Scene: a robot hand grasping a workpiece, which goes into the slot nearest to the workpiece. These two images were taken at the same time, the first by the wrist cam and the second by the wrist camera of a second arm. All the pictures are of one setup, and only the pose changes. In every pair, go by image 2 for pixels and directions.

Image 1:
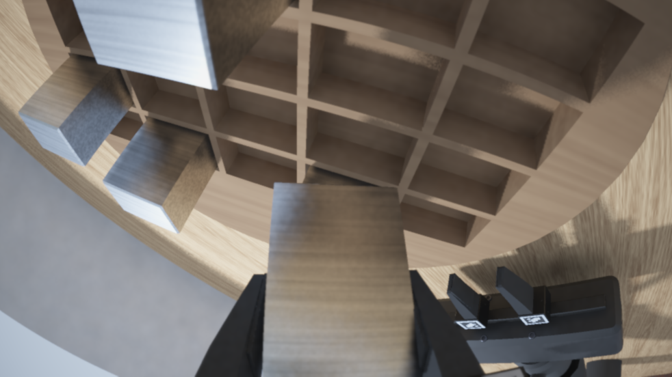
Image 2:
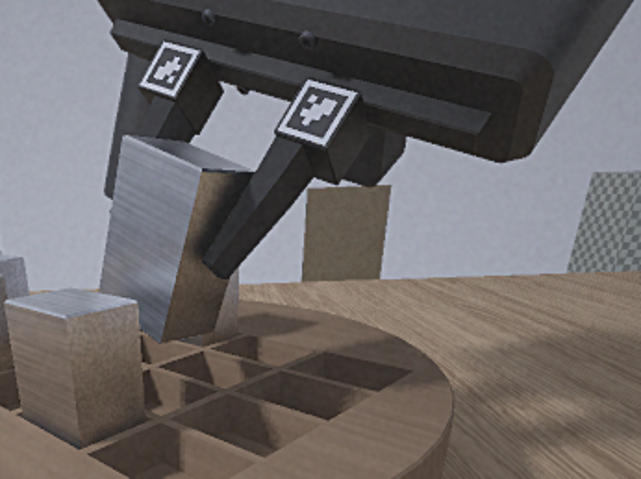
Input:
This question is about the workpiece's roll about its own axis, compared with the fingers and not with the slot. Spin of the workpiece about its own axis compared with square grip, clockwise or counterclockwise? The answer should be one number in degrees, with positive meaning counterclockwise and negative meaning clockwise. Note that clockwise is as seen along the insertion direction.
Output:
-7
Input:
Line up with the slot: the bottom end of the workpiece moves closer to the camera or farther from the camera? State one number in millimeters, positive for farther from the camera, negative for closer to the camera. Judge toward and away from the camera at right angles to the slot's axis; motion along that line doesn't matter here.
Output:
-2.2
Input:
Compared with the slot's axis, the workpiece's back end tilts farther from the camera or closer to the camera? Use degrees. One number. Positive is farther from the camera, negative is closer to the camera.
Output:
-12
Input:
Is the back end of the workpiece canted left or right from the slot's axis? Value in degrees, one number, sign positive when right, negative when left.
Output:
14
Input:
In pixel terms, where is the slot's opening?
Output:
[154, 389]

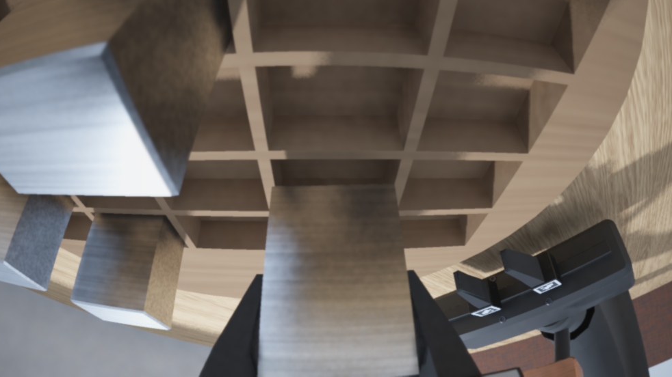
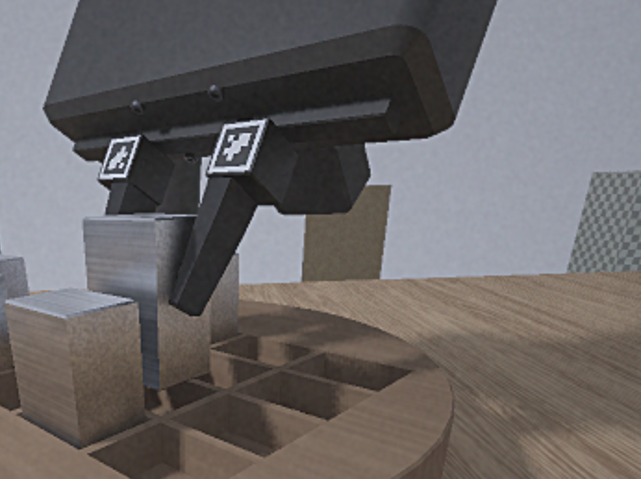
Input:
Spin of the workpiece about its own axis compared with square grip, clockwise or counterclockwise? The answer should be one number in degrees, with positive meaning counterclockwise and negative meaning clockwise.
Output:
0
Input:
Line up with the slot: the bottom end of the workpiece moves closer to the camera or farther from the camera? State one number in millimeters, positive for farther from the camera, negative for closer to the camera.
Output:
0.2
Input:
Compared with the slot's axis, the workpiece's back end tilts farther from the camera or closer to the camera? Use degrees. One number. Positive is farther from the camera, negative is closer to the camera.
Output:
1
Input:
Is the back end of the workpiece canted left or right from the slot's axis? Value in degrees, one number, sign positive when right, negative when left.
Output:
1
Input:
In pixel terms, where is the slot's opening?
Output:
[154, 389]

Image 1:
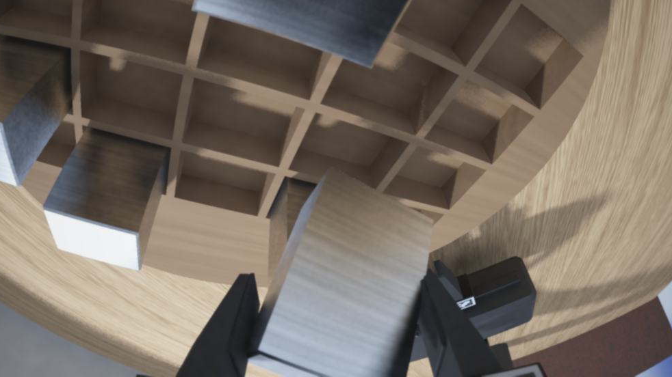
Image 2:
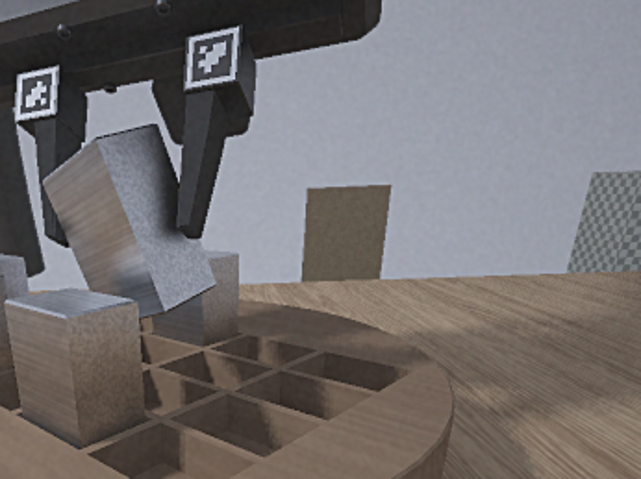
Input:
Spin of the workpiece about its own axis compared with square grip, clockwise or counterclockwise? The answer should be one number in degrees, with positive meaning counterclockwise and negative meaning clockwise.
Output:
-24
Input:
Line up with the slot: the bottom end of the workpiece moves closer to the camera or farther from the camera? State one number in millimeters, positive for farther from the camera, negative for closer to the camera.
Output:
-2.3
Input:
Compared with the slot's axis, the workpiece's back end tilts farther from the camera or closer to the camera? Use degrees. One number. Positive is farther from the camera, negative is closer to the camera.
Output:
6
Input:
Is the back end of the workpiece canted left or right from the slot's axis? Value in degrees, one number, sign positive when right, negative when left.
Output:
-20
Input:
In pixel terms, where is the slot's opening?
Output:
[154, 389]

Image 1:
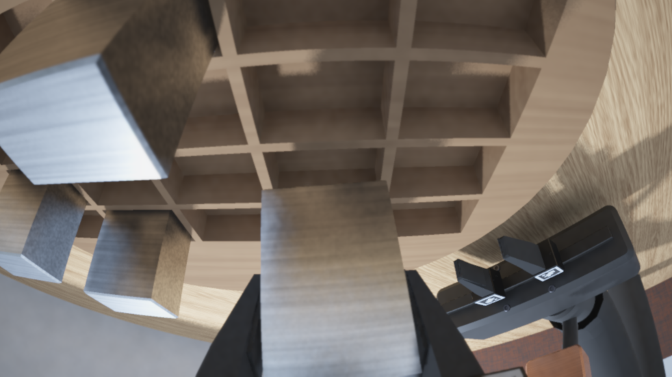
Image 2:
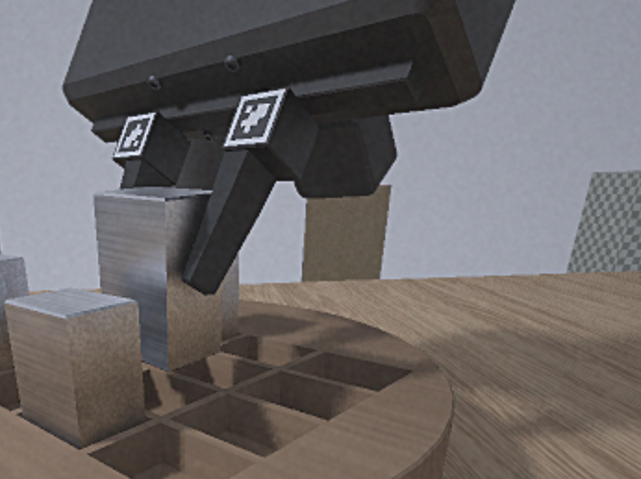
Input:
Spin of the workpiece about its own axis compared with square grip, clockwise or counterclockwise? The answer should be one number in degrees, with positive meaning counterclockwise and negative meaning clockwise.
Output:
0
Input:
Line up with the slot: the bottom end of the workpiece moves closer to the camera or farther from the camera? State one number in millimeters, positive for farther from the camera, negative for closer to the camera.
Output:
-2.7
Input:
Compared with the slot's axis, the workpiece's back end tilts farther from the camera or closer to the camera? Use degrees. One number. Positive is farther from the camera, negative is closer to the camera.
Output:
-4
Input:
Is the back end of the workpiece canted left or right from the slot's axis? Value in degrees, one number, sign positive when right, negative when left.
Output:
1
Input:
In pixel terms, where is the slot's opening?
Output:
[154, 389]
